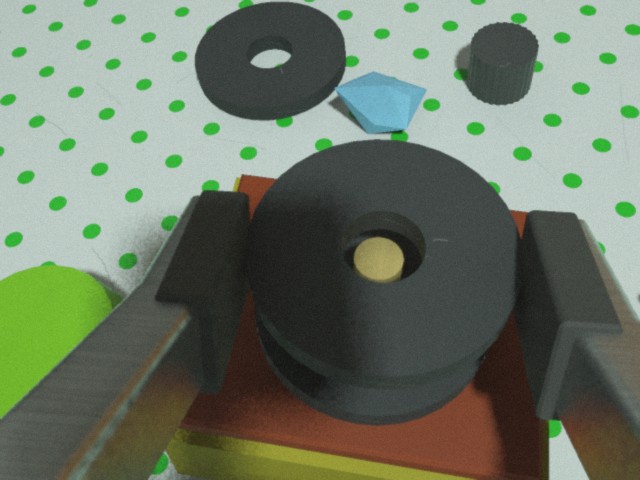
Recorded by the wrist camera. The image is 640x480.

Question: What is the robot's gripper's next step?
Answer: It's lined up and straight, so slide it straight on.
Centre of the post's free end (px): (378, 258)
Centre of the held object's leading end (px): (381, 263)
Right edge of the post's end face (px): (403, 261)
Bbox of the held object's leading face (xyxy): [249, 158, 515, 390]
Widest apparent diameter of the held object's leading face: 268 px
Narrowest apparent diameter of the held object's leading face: 229 px
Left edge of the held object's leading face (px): (251, 248)
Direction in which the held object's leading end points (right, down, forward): [0.01, 0.54, 0.84]
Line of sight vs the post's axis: 31°

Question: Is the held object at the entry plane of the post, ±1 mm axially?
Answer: Yes
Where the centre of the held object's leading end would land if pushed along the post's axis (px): (381, 263)
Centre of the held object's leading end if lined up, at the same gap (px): (378, 257)
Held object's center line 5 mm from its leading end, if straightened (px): (383, 248)
